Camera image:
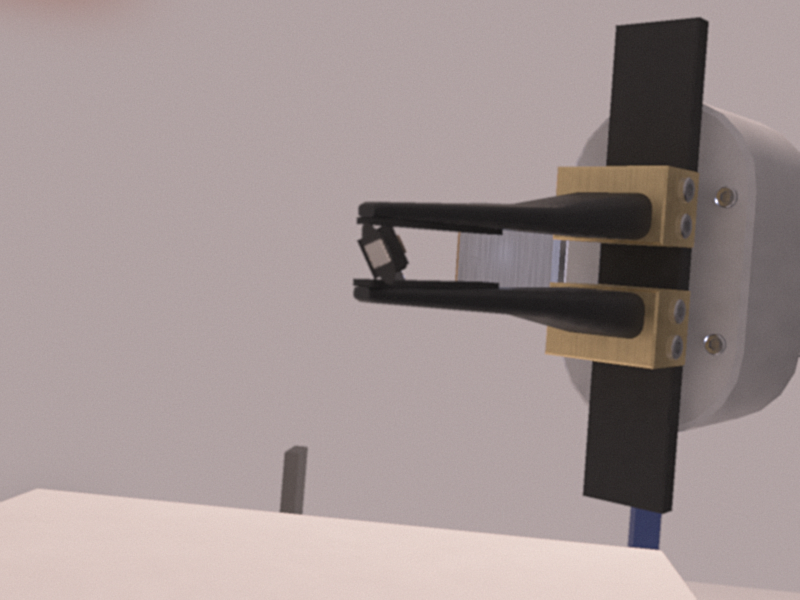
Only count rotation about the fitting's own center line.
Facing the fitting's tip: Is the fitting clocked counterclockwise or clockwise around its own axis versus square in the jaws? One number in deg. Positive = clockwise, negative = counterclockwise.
-28
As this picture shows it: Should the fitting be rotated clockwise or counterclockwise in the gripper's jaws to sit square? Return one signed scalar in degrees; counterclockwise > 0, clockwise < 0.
-28
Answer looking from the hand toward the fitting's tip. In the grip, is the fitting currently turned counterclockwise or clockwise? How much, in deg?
28° clockwise
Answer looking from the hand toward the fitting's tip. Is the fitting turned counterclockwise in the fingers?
no
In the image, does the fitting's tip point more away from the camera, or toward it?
toward
